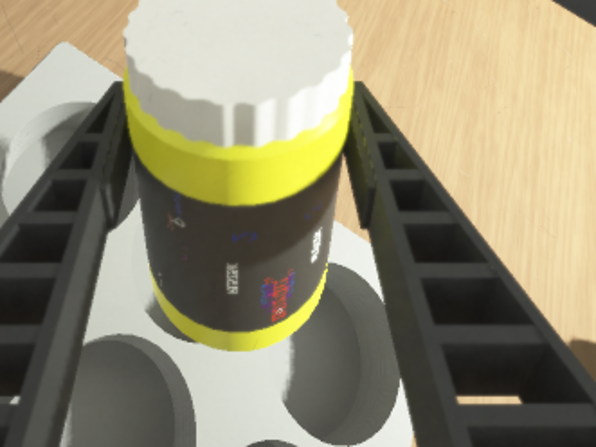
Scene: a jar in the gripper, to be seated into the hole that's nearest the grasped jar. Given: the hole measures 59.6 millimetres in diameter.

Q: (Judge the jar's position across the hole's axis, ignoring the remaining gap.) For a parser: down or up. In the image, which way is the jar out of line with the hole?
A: down
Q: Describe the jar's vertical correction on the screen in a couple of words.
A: Move it up
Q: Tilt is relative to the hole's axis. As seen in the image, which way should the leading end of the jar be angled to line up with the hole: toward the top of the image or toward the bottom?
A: top
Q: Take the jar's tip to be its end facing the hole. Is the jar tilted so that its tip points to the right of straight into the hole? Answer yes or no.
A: yes
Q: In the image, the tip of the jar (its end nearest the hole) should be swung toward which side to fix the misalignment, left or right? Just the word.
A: left
